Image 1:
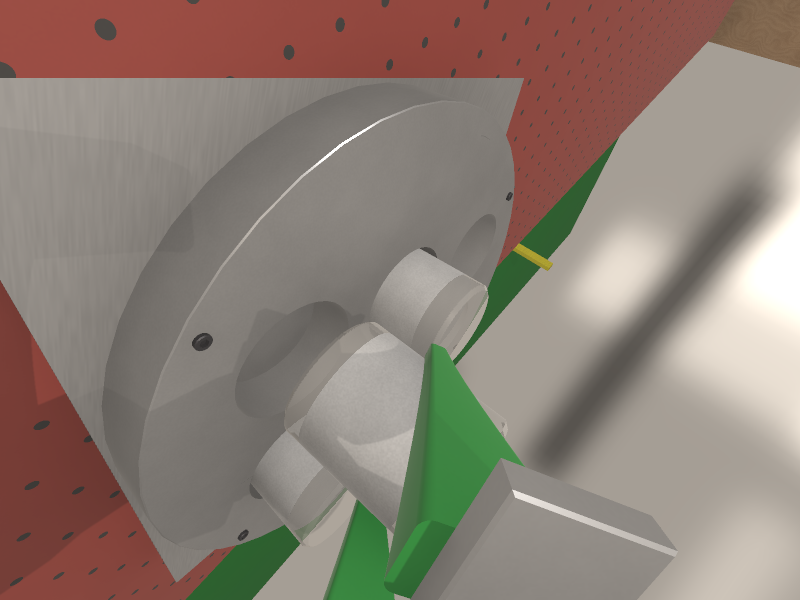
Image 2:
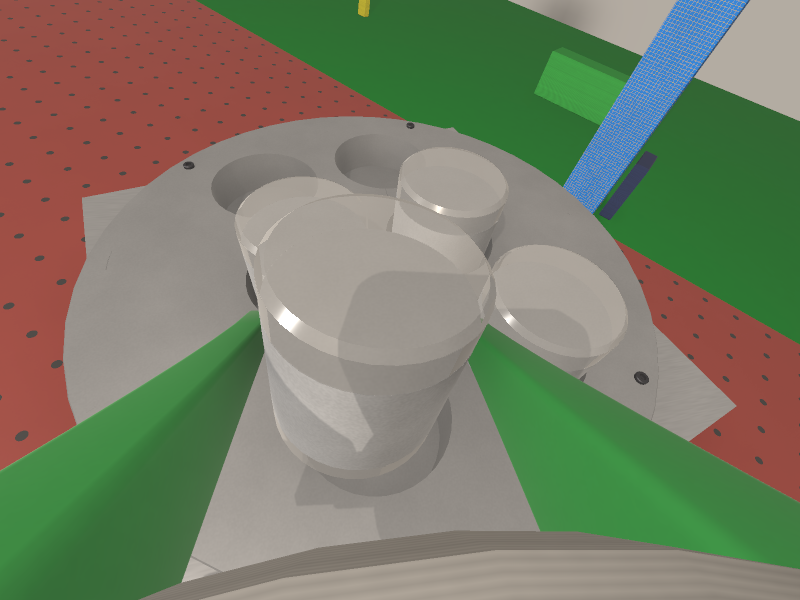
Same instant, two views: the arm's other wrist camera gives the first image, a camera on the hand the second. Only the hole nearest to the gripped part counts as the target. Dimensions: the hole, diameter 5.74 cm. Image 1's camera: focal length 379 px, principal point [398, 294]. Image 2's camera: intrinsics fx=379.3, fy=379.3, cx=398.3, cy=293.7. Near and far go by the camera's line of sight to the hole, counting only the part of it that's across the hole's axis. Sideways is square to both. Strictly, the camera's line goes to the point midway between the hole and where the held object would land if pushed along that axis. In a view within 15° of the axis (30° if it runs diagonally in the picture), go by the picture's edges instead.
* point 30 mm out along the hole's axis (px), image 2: [382, 377]
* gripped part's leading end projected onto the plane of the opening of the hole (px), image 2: [355, 418]

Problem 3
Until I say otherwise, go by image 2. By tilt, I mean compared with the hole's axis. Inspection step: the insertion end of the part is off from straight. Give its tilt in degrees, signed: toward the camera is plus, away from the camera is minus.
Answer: 6.8°
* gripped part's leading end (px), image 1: [333, 373]

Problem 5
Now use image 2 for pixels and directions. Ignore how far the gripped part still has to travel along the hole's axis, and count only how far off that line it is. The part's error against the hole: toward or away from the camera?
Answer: Toward

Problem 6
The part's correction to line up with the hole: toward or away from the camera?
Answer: Away
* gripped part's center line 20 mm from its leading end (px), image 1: [372, 407]

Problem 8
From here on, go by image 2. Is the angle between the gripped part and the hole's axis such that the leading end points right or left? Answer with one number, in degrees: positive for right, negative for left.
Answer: -3.2

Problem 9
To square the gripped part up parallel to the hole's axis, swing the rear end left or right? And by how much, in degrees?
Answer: left, 3.2°
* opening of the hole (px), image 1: [298, 360]
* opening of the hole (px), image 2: [376, 410]
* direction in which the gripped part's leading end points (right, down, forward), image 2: [-0.17, 0.68, 0.71]
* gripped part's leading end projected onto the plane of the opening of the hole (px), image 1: [300, 345]
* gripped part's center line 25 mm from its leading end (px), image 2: [363, 354]
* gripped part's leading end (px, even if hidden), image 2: [356, 398]
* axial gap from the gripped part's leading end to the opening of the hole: 20 mm

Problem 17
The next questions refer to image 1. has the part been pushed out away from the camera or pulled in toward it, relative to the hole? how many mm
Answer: pulled in toward the camera, 7 mm

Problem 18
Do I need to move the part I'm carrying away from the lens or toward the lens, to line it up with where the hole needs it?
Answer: I need to move it away from the lens.
